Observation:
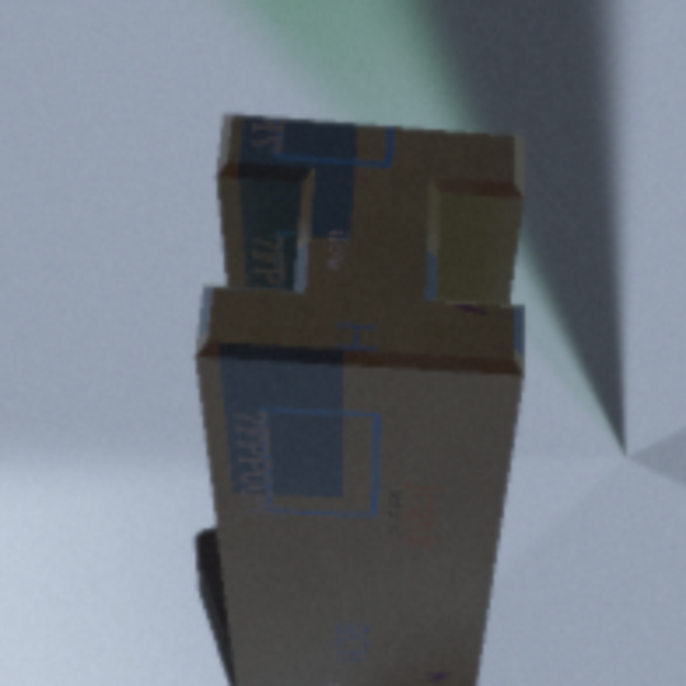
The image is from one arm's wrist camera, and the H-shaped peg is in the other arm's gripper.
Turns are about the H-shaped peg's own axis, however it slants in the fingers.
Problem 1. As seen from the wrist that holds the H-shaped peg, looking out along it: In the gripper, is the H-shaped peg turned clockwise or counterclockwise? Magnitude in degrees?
Counterclockwise, 21°
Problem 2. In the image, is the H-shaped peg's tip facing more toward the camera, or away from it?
Toward
